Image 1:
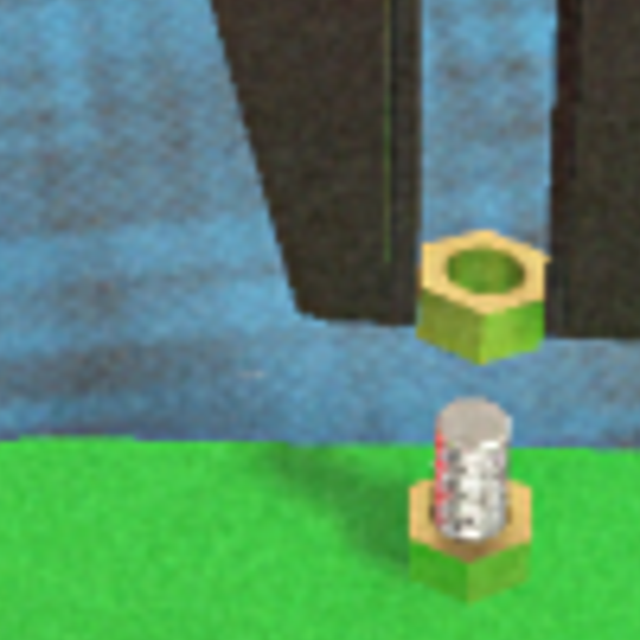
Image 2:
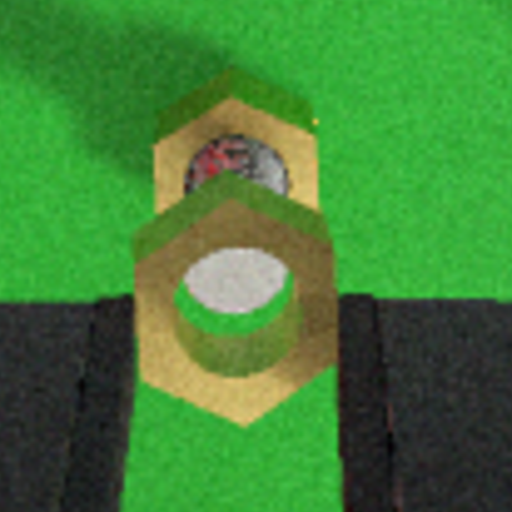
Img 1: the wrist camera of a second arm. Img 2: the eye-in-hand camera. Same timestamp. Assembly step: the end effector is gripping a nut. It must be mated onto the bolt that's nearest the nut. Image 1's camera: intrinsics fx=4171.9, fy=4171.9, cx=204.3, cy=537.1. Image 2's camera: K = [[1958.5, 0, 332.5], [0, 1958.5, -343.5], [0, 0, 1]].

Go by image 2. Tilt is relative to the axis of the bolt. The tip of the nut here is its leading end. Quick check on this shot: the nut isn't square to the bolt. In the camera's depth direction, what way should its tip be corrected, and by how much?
Toward the camera, 8°
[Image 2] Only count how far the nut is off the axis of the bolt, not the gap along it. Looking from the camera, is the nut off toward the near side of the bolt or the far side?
Near side
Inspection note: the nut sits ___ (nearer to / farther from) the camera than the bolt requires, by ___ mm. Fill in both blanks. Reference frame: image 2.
Nearer to, 3.4 mm
